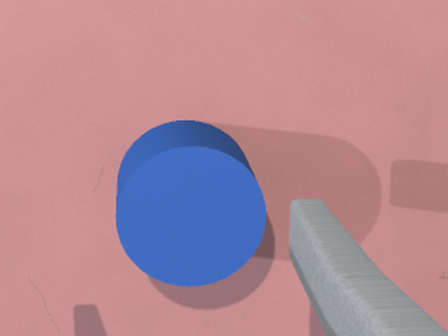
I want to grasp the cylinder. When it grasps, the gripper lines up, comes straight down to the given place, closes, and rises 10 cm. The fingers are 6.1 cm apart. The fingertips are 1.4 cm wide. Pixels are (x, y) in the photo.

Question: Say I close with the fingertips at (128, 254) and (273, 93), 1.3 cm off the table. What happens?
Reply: It's held firmly, and lifts cleanly.
